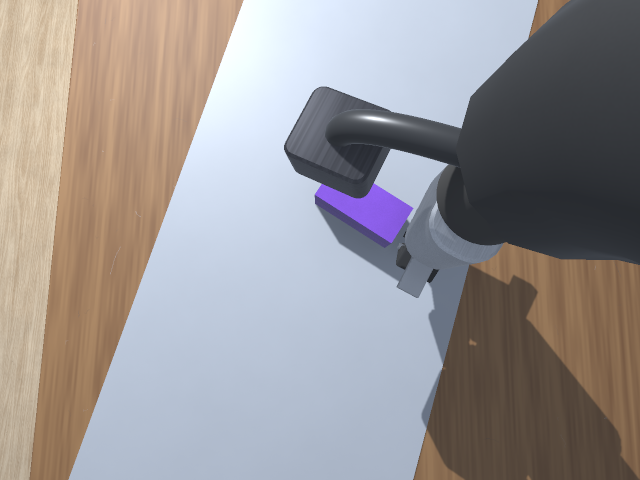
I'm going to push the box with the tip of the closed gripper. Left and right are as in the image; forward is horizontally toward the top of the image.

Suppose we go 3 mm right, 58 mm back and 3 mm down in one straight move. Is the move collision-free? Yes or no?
Yes
